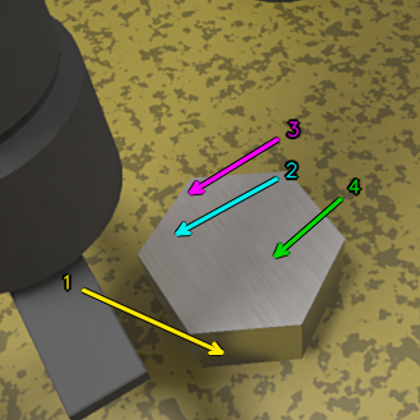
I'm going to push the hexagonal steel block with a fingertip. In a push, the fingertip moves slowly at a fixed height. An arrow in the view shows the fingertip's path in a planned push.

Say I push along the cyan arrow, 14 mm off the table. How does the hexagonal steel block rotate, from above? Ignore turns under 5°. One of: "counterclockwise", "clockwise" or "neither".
counterclockwise
